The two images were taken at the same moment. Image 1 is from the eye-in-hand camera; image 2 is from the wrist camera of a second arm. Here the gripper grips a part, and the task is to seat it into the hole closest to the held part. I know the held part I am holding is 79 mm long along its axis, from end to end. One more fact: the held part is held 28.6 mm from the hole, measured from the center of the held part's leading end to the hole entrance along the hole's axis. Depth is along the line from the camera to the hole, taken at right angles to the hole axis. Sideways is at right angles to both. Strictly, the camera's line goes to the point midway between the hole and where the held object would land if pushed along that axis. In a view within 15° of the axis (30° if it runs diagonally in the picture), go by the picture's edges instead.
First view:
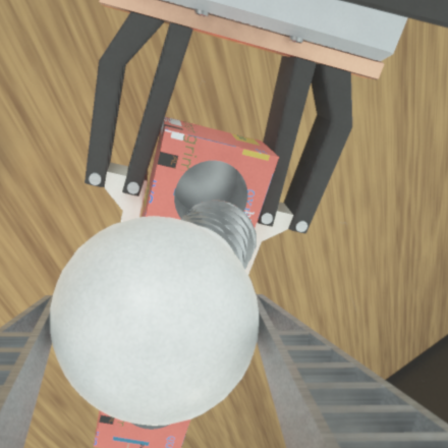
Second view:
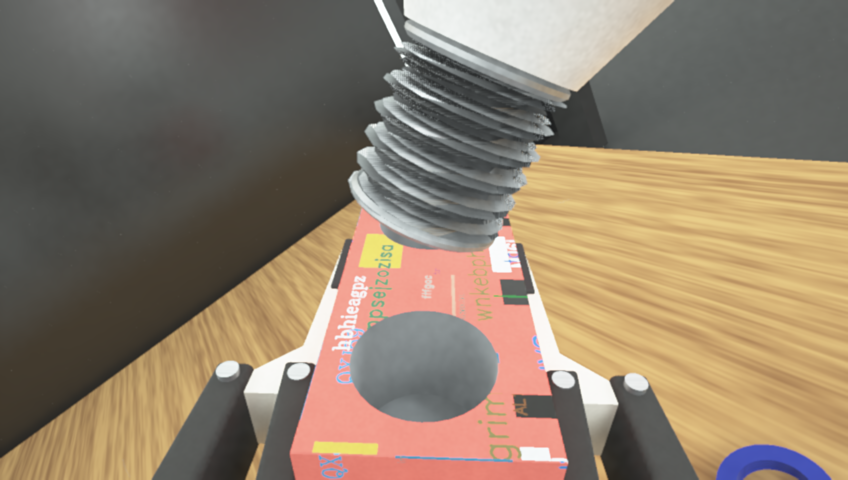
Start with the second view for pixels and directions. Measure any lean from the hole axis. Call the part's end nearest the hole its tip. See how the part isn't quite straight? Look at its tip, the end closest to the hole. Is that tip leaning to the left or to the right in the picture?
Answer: Left
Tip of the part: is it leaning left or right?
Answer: Left.
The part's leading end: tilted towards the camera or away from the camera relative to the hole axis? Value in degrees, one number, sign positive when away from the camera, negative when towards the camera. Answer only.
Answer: -6
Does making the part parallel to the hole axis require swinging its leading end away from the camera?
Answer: Yes
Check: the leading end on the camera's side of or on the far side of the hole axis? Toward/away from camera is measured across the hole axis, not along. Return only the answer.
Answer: Far side
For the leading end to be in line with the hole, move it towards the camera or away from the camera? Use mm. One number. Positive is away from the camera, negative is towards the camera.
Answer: -4.7
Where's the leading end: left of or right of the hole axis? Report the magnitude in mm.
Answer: Left, 0.6 mm
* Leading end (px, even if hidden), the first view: [218, 236]
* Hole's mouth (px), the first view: [211, 197]
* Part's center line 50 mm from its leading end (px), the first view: [163, 308]
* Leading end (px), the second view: [422, 211]
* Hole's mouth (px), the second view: [424, 359]
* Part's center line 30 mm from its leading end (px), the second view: [503, 23]
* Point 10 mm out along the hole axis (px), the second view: [424, 318]
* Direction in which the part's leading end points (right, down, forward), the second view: [-0.37, 0.83, 0.41]
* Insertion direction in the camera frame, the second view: [-0.01, 0.85, 0.53]
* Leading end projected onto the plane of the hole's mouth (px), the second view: [421, 341]
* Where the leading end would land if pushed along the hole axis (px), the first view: [209, 210]
